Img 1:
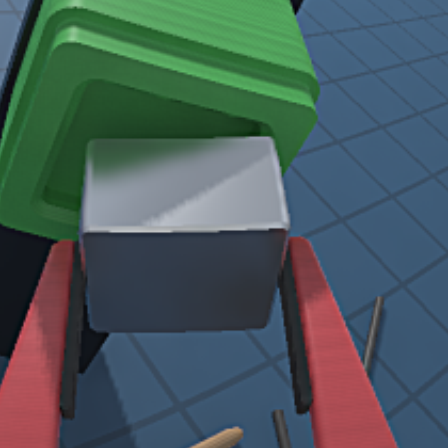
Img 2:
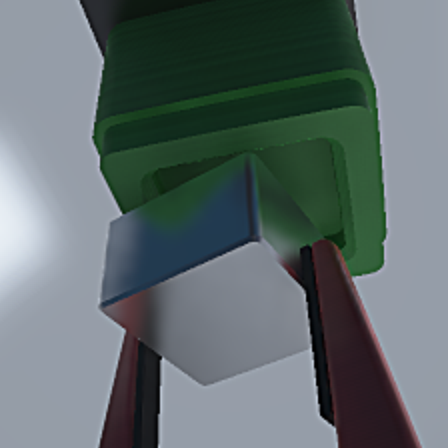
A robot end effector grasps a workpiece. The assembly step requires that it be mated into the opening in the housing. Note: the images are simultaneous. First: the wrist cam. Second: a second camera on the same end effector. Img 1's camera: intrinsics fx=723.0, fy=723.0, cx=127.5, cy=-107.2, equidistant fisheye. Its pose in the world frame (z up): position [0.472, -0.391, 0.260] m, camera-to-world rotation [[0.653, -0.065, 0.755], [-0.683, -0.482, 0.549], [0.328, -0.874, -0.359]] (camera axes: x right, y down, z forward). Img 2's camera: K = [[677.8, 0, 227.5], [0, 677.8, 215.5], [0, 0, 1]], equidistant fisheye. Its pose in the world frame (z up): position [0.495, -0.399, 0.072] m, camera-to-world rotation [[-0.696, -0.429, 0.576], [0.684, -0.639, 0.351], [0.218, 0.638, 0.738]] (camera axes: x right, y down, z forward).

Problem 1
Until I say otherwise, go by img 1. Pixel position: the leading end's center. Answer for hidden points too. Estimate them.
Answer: (179, 197)
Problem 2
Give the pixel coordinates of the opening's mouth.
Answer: (147, 174)
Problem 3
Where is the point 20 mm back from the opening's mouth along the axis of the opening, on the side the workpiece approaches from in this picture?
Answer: (148, 257)
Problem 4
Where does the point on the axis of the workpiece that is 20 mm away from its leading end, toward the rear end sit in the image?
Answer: (182, 285)
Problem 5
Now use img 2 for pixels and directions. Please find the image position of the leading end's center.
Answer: (224, 237)
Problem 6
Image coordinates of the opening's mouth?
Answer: (256, 220)
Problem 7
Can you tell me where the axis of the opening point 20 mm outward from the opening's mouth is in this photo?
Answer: (264, 306)
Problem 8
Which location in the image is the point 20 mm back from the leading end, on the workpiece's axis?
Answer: (226, 322)
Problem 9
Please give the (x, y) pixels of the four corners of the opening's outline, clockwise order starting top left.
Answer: (148, 178), (331, 143), (348, 256), (195, 283)
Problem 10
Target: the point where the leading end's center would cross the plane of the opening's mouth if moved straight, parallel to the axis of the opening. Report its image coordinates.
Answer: (223, 224)
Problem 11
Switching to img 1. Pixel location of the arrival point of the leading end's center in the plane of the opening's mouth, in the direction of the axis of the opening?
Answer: (178, 185)
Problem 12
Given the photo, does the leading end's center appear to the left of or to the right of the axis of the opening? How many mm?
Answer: Right, 6 mm
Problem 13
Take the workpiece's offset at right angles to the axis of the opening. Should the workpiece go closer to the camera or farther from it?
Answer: Closer
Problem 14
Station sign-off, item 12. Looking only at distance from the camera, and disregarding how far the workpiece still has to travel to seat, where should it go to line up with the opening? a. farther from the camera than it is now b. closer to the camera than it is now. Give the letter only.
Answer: b
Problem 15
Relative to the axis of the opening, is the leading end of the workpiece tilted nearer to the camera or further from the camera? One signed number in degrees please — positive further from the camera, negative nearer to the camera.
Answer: -3
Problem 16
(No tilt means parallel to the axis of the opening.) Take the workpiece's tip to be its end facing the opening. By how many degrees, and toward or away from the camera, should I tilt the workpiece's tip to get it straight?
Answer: 3 degrees, away from the camera.
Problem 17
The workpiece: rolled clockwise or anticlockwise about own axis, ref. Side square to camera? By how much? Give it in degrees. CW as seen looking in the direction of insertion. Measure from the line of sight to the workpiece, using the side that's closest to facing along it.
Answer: Clockwise, 3°
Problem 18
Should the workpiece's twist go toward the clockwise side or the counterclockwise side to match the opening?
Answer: clockwise
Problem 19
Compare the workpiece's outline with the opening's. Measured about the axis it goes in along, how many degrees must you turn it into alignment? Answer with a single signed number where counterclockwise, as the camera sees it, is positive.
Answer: -20 degrees
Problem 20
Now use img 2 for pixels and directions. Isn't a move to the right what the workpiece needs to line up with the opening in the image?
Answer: Yes
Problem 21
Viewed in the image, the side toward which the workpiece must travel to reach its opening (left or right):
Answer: Right
